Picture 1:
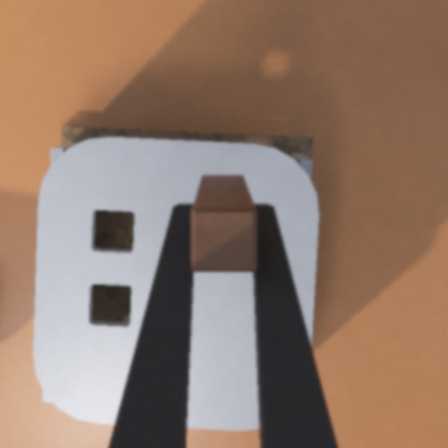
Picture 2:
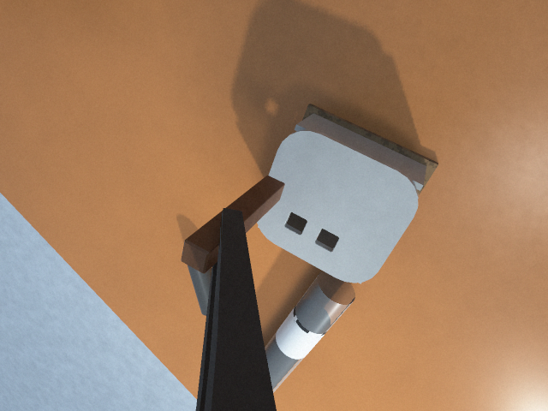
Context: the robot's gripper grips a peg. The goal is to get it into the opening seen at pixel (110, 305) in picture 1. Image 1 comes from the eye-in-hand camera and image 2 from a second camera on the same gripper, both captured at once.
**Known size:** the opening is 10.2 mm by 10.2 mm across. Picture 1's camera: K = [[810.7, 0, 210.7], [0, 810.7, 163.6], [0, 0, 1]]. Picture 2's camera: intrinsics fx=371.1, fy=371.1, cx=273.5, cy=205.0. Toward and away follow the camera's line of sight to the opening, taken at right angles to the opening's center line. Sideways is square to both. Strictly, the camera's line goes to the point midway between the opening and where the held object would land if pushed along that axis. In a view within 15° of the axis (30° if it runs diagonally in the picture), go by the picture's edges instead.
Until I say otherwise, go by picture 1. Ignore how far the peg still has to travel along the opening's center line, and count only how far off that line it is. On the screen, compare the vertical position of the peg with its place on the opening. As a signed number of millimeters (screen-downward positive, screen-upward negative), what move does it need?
+30 mm
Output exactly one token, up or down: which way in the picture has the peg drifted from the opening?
up
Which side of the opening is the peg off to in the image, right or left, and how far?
Right, 28 mm
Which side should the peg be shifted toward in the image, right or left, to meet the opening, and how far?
Left, 28 mm
